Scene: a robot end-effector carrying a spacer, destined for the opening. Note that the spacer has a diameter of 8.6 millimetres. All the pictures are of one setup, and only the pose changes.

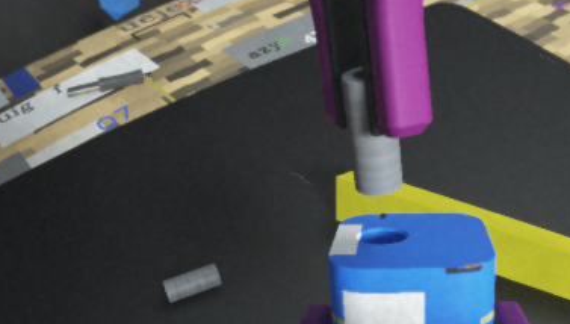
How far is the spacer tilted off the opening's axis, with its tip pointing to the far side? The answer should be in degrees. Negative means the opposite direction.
15
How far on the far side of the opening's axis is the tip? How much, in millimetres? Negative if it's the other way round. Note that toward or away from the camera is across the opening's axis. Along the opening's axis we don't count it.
-3.4
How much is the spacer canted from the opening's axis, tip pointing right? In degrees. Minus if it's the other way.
4
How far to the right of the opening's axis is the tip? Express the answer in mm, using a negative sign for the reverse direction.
-0.4
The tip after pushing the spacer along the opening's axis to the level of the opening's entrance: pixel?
(380, 241)
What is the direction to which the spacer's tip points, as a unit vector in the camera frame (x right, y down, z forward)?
[0.07, 0.83, 0.55]
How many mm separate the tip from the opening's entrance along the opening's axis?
10.8 mm

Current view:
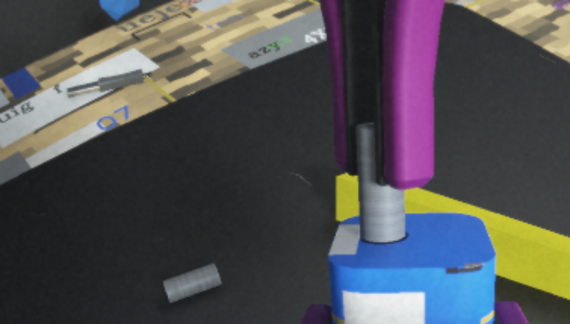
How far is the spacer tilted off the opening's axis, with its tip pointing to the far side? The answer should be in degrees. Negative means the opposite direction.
0
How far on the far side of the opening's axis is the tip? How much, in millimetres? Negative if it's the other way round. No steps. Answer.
0.0
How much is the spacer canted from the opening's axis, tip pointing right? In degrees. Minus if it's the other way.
0
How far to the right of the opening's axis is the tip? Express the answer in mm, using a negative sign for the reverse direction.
0.0
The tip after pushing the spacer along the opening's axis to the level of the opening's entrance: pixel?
(382, 235)
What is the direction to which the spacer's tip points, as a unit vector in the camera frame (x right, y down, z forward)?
[0.02, 0.95, 0.31]
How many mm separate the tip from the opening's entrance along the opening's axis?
0.1 mm

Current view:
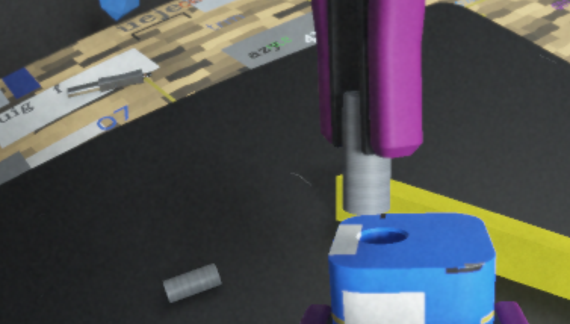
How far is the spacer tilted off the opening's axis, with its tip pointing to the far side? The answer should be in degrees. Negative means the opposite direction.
1
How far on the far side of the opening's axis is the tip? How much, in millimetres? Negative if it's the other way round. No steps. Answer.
-3.1
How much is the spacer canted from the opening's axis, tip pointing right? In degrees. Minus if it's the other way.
-3
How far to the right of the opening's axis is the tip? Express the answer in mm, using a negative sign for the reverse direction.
-2.9
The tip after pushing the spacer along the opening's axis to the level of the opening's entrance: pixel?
(367, 241)
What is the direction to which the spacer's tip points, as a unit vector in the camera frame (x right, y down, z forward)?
[-0.03, 0.94, 0.33]
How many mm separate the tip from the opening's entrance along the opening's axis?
6.4 mm

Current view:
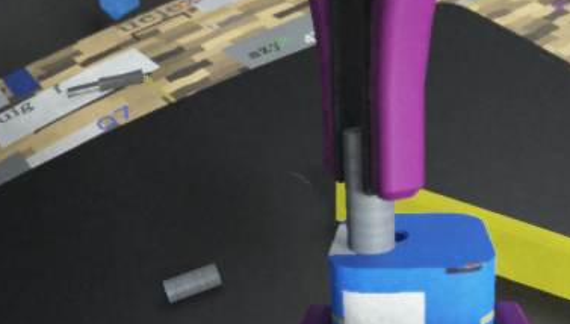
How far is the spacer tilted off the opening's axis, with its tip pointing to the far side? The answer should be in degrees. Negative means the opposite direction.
1
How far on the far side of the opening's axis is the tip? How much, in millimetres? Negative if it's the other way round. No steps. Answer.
-6.2
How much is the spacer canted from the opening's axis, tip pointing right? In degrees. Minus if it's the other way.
-1
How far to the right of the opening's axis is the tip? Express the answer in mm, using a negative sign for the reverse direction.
-2.2
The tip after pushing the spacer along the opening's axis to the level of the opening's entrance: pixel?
(371, 246)
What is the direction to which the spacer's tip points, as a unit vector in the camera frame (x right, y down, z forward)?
[0.01, 0.95, 0.33]
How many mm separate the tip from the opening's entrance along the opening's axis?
0.2 mm

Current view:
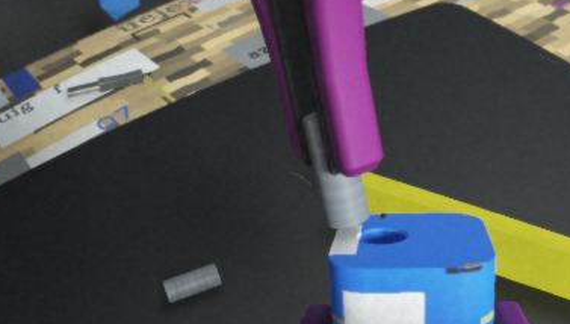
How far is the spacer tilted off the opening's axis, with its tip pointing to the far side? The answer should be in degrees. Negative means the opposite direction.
5
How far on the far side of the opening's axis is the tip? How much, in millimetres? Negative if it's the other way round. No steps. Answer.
2.4
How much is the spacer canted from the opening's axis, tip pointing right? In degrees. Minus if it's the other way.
9
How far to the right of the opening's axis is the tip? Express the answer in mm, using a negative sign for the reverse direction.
-6.5
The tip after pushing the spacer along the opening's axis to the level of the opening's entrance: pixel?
(348, 233)
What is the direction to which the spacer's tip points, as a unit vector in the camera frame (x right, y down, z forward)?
[0.16, 0.91, 0.39]
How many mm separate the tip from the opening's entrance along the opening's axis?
2.8 mm

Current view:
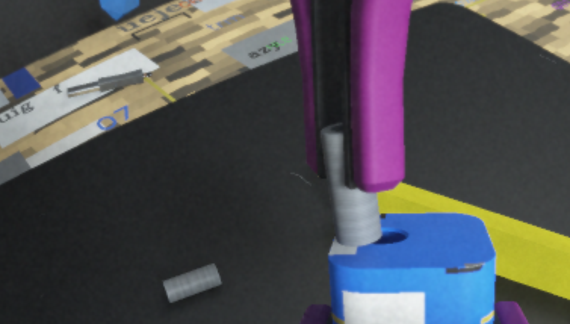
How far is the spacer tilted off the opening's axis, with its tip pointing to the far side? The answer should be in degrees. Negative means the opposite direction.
5
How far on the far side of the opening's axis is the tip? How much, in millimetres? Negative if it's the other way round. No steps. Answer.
-2.1
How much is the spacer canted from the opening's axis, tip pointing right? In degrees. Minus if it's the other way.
5
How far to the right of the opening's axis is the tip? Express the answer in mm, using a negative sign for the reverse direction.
-4.5
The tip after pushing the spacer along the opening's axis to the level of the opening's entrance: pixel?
(359, 240)
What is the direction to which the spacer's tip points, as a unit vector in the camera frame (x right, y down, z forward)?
[0.10, 0.91, 0.40]
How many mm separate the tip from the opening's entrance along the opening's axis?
0.7 mm

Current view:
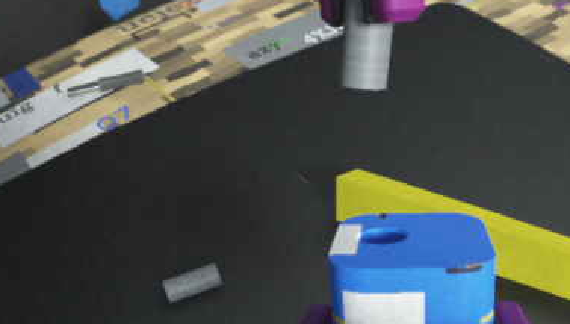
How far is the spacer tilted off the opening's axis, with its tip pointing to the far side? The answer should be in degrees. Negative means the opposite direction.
3
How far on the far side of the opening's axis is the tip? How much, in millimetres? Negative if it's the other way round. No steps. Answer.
-1.6
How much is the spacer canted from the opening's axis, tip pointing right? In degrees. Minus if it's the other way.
-7
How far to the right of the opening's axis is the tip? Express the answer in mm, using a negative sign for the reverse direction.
-2.9
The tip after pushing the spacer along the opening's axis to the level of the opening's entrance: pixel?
(367, 238)
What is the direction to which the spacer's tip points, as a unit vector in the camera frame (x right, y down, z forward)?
[-0.11, 0.93, 0.35]
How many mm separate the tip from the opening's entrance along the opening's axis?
28.4 mm

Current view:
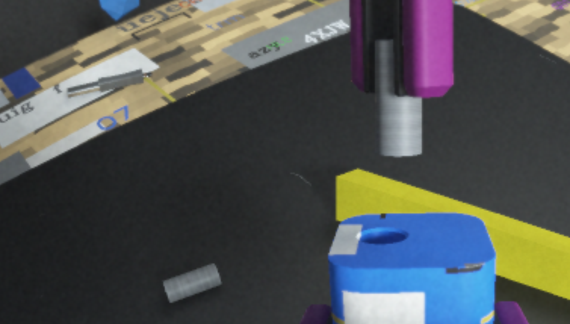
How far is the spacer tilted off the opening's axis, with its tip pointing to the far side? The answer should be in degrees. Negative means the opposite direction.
-1
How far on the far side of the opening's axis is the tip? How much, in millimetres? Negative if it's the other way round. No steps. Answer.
2.2
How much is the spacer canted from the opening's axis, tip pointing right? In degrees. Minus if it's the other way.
-1
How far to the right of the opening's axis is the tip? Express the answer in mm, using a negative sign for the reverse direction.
3.5
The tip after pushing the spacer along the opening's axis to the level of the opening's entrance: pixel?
(400, 231)
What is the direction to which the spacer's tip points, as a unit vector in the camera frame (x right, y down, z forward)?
[0.00, 0.96, 0.29]
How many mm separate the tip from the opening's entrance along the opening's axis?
15.5 mm
